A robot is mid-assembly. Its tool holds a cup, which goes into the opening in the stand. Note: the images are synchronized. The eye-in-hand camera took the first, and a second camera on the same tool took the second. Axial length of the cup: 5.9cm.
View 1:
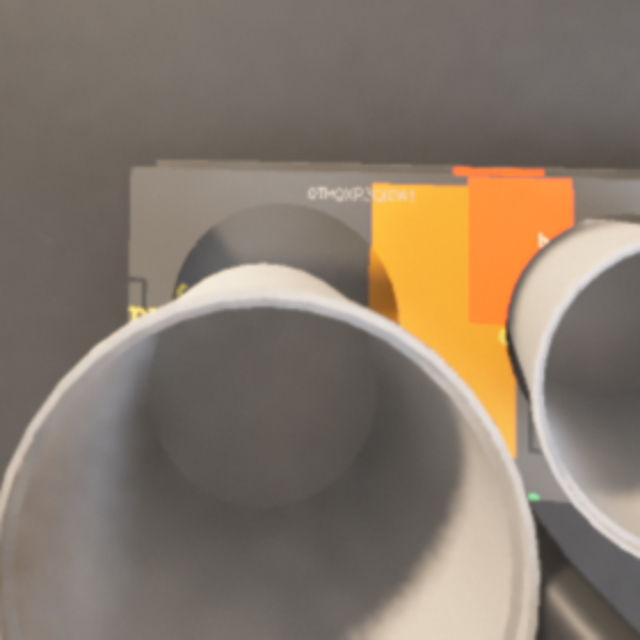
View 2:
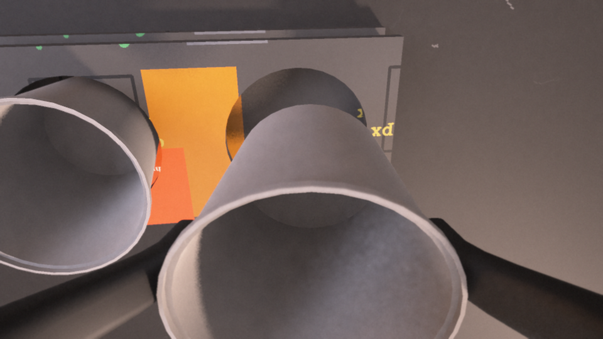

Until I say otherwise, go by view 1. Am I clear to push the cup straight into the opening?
Not yet. Swing the cup's tail end 6 degrees left and 5 degrees farther from the camera, pivoting on its leading end. Then push it straight in.
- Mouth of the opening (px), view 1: [282, 318]
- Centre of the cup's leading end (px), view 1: [262, 385]
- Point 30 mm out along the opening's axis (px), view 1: [268, 363]
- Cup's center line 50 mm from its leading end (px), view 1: [262, 525]
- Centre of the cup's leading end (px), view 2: [310, 171]
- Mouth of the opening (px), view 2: [297, 138]
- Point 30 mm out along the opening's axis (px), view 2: [306, 171]
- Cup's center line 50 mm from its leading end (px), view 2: [311, 281]
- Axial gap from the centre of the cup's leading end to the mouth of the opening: 35.0 mm
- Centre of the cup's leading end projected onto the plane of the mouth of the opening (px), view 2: [299, 133]
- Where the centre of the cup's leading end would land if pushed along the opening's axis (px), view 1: [280, 328]

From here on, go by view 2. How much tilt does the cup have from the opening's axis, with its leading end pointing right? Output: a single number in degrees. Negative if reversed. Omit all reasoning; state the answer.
8

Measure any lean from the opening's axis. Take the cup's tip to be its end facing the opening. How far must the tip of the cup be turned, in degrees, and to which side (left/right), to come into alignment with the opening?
8 degrees, left

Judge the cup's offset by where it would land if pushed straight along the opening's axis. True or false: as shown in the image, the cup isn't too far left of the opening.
True

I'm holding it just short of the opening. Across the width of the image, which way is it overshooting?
To the right.
